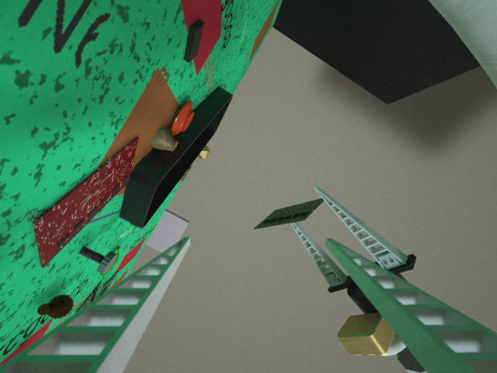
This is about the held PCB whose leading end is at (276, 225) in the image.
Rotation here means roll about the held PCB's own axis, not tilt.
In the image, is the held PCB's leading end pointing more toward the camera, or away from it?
toward
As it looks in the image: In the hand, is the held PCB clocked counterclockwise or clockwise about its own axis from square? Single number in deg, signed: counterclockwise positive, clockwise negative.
-16
